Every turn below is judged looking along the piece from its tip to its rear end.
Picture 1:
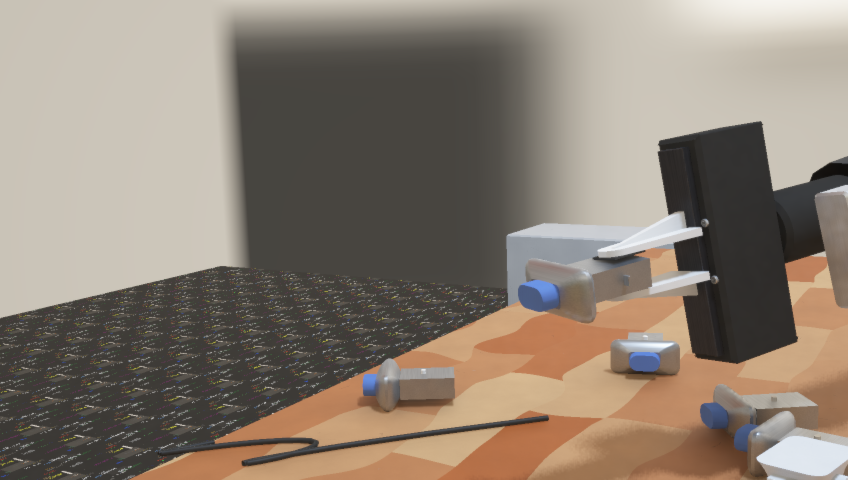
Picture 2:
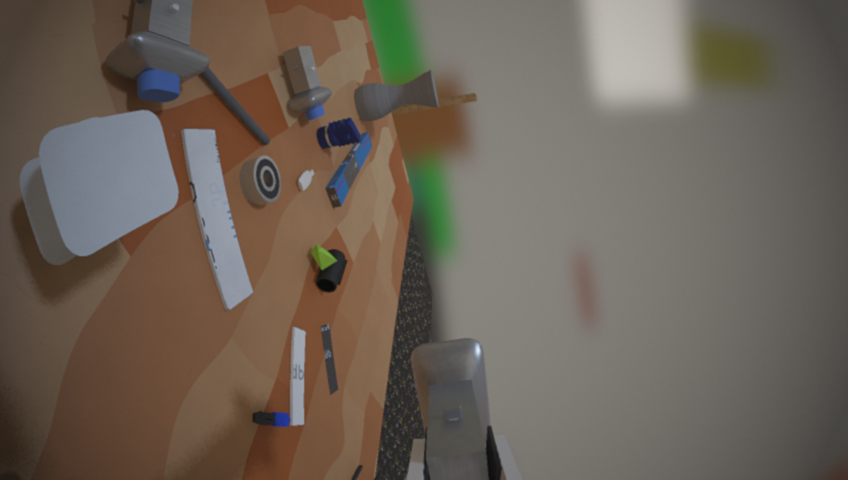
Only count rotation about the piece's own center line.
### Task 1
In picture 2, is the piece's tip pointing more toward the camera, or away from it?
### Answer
Away
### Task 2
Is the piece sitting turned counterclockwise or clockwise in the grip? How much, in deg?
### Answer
7° clockwise
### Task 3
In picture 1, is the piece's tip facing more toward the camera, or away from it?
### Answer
Toward
